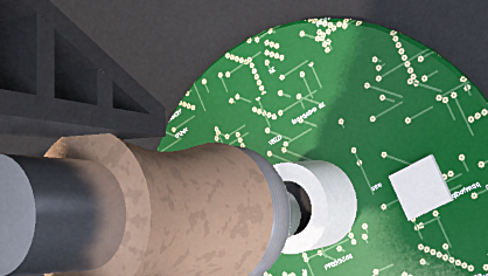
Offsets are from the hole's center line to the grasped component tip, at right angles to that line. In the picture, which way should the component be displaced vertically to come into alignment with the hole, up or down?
Up

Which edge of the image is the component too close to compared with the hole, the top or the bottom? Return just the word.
bottom

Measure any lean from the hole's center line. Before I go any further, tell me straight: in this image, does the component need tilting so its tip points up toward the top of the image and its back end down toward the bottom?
Yes

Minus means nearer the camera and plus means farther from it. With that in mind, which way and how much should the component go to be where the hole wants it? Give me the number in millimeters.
+5 mm

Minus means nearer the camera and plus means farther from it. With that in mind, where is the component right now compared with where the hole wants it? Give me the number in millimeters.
-5 mm
